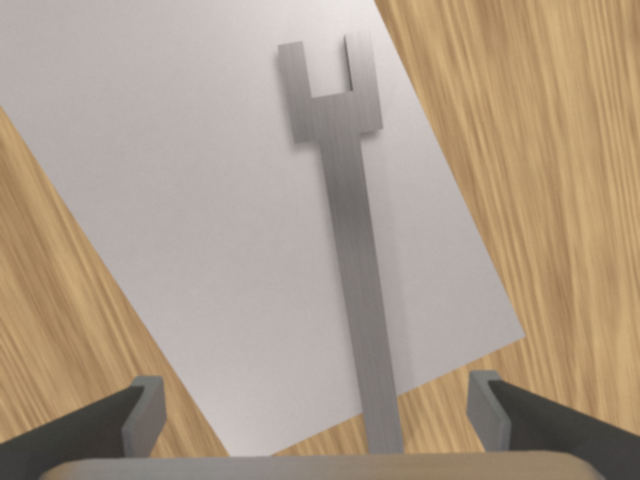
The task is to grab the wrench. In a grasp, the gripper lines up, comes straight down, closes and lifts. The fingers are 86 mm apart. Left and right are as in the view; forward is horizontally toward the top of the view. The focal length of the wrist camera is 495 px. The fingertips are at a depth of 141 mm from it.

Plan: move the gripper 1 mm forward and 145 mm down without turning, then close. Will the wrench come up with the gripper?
Yes.

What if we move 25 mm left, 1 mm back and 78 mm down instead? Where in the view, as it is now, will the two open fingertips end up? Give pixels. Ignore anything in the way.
(160, 303) and (357, 300)

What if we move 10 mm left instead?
(130, 398) and (432, 393)

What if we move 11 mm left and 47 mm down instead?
(172, 330) and (400, 326)

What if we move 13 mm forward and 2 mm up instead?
(160, 358) and (472, 353)

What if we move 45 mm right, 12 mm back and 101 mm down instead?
(320, 306) and (495, 303)

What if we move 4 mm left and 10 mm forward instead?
(147, 366) and (453, 361)
